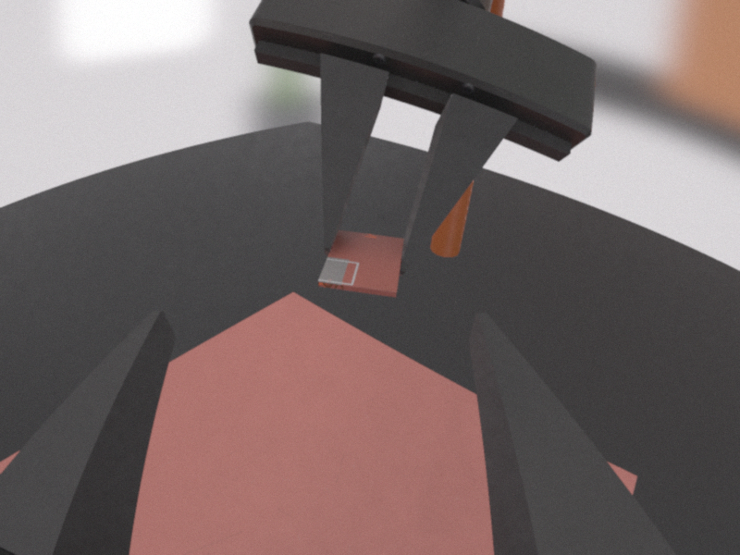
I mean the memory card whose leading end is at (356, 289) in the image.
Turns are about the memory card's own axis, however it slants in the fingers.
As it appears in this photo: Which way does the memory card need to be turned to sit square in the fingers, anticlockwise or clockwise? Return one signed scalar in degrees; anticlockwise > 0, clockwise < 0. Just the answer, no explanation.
-12
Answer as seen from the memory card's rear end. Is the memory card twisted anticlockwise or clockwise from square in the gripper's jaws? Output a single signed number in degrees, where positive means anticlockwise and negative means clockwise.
-12
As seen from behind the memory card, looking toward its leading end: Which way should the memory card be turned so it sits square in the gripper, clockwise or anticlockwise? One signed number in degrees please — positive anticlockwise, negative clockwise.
12
